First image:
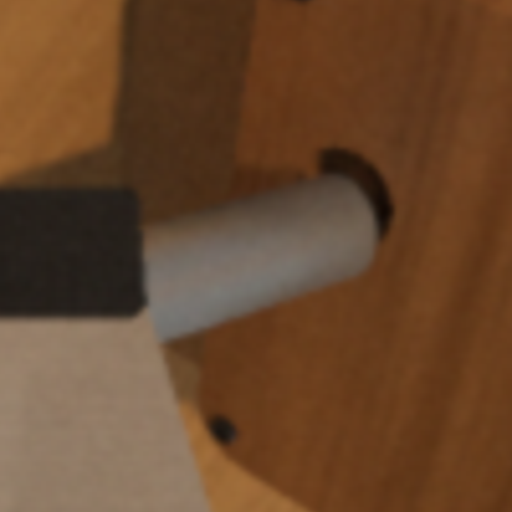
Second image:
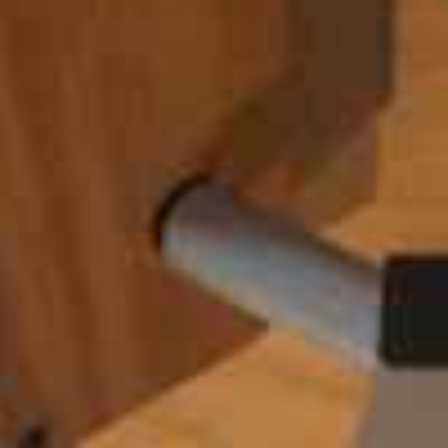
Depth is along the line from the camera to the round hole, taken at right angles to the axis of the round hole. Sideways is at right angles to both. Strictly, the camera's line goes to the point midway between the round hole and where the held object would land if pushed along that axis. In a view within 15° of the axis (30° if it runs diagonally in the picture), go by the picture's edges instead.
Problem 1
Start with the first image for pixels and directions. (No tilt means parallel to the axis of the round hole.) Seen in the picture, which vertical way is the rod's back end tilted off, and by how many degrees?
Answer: Up, 16°
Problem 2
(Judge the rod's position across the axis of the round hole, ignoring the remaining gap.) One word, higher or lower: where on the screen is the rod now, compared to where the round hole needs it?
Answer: lower
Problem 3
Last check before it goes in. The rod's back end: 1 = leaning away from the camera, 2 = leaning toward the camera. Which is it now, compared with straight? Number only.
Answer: 1
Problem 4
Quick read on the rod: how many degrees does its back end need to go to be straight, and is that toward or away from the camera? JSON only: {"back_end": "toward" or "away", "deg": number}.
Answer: {"back_end": "toward", "deg": 7}
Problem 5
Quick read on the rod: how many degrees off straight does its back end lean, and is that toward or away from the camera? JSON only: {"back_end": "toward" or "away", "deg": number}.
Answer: {"back_end": "away", "deg": 7}
